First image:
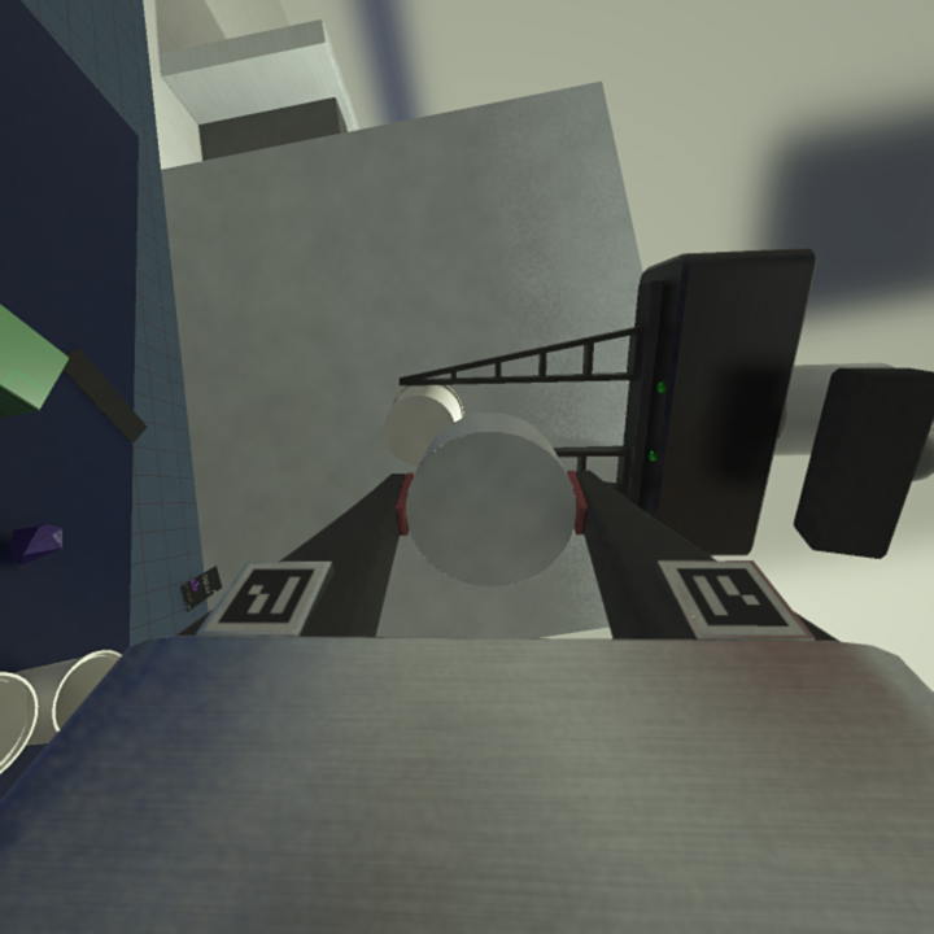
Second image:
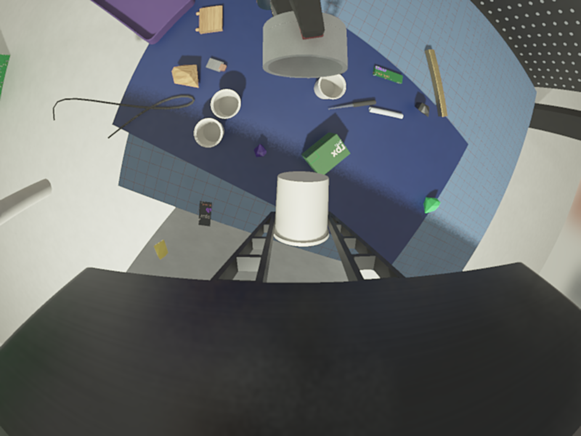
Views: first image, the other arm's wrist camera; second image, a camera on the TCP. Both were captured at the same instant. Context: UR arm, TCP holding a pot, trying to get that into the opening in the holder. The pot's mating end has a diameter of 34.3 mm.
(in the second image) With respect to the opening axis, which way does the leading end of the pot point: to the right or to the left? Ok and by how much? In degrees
Right, 1 deg
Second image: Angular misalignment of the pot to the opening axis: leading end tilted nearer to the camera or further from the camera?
Nearer
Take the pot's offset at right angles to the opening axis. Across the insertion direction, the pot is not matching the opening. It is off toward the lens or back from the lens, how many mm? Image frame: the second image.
Back from the lens, 33 mm.
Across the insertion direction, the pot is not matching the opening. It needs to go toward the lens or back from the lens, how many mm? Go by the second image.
Toward the lens, 33 mm.
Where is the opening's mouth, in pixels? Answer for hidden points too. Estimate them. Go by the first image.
[489, 481]
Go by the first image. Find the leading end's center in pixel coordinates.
[419, 431]
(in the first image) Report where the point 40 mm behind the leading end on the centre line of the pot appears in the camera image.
[427, 416]
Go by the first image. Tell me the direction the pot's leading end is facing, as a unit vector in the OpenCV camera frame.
[0.01, 0.30, -0.95]
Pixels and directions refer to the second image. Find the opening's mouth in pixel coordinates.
[305, 68]
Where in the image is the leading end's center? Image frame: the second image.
[303, 176]
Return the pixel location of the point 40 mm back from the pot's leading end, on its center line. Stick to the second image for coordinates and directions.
[301, 230]
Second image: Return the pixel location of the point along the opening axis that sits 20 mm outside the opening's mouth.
[305, 103]
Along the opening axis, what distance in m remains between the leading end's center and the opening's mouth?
0.065 m
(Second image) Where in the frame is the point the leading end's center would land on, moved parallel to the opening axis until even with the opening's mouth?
[303, 81]
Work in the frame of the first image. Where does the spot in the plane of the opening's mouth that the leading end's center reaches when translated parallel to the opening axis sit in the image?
[388, 480]
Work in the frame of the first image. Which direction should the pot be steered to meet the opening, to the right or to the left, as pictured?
It should be steered to the right.
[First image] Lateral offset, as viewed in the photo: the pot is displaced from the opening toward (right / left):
Left
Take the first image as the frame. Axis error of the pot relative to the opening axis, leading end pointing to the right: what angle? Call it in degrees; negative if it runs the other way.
2
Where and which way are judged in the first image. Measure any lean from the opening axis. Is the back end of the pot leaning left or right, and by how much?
Left, 2°
